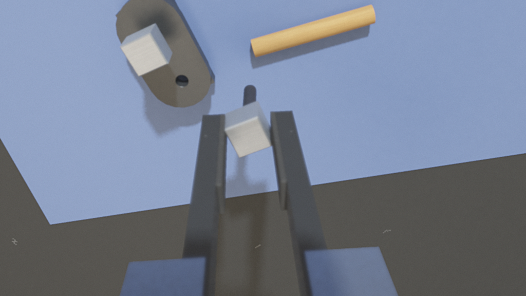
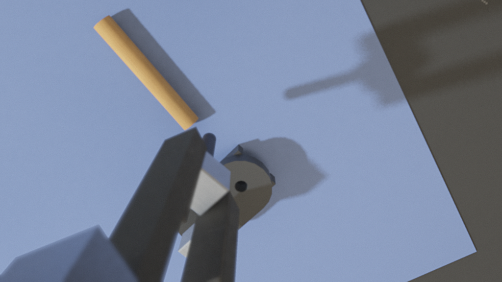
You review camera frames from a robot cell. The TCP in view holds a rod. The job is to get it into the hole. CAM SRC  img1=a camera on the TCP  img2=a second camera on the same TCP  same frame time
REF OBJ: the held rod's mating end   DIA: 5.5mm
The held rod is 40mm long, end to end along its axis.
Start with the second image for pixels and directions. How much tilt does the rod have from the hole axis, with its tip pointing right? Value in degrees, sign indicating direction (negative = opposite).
-1
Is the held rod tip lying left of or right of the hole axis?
Left
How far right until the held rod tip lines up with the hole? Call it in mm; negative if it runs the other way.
+15.9
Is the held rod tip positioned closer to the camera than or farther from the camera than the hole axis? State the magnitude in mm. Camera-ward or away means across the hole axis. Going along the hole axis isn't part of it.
25.8 mm closer
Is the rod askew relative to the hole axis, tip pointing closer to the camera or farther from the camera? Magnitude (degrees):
2° closer
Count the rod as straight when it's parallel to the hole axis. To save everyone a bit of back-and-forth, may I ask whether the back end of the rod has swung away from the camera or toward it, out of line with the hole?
Away
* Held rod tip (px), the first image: (250, 90)
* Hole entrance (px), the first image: (182, 81)
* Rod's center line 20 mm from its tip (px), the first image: (249, 112)
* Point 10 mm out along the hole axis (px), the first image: (179, 90)
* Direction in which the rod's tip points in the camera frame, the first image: [-0.01, -0.54, 0.84]
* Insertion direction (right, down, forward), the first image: [-0.06, -0.54, 0.84]
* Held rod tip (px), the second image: (209, 138)
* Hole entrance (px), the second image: (241, 186)
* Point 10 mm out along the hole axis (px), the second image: (240, 197)
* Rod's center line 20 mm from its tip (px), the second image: (204, 161)
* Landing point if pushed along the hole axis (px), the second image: (212, 127)
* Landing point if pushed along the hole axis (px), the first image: (249, 78)
